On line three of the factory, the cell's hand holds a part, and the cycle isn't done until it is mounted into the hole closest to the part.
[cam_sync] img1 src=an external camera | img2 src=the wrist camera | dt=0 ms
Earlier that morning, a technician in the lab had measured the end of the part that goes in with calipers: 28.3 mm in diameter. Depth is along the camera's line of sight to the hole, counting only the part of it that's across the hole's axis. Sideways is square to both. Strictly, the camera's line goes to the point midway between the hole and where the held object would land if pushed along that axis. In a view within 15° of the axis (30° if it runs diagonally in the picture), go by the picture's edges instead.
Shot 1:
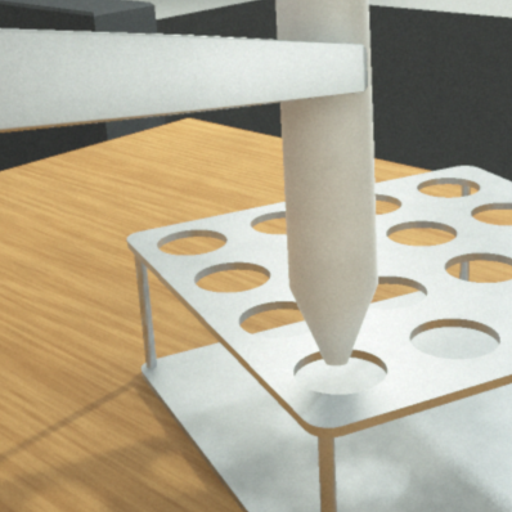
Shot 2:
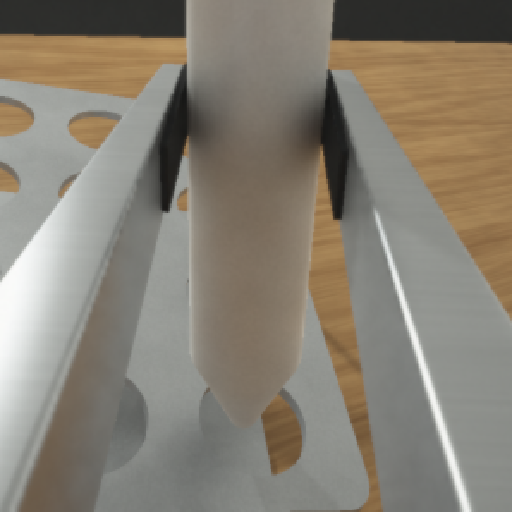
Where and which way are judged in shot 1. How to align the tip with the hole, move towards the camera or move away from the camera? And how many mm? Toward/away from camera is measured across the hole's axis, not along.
towards, 3 mm
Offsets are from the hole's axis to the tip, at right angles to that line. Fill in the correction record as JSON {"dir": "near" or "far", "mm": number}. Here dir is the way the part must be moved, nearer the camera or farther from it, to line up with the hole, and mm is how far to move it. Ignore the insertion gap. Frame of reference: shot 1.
{"dir": "near", "mm": 3}
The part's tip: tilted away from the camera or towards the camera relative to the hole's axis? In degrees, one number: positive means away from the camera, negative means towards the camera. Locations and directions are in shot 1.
-14
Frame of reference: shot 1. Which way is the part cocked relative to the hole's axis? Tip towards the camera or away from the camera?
towards
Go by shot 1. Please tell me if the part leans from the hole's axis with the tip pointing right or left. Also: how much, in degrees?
right, 1°
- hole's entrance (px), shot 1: [340, 370]
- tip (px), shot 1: [336, 363]
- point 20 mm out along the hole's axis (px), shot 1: [338, 313]
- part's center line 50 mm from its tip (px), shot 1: [330, 207]
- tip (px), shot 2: [243, 416]
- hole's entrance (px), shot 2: [253, 420]
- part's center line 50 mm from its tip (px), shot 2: [249, 268]
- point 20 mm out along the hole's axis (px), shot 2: [274, 372]
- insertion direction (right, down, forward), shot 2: [-0.26, 0.84, 0.47]
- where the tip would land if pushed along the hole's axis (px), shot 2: [242, 418]
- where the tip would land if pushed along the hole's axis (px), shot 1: [336, 366]
